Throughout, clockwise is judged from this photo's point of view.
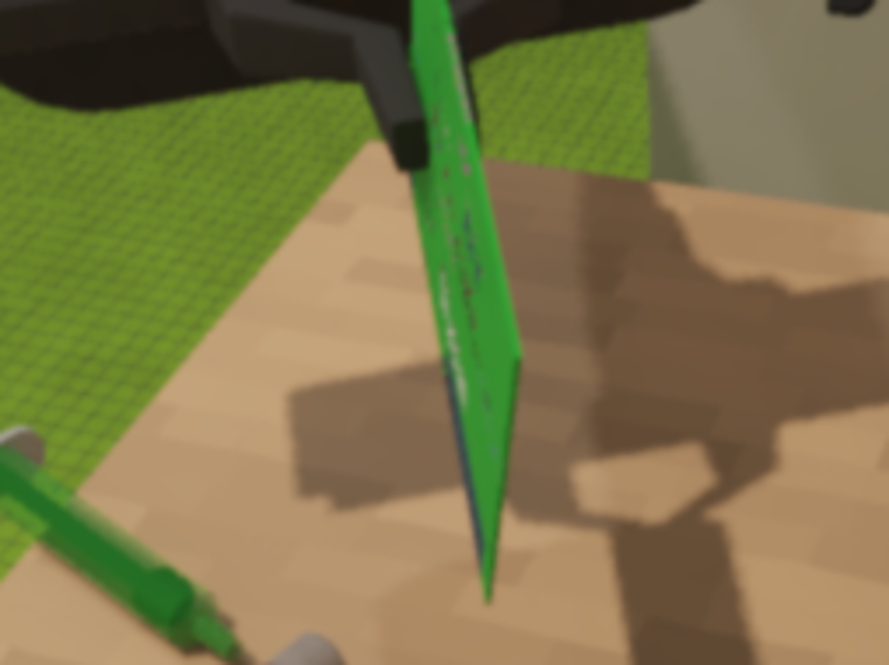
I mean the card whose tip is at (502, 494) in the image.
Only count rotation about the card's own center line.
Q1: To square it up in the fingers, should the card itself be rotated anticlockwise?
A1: yes
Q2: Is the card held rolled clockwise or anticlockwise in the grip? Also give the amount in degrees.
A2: 6° clockwise
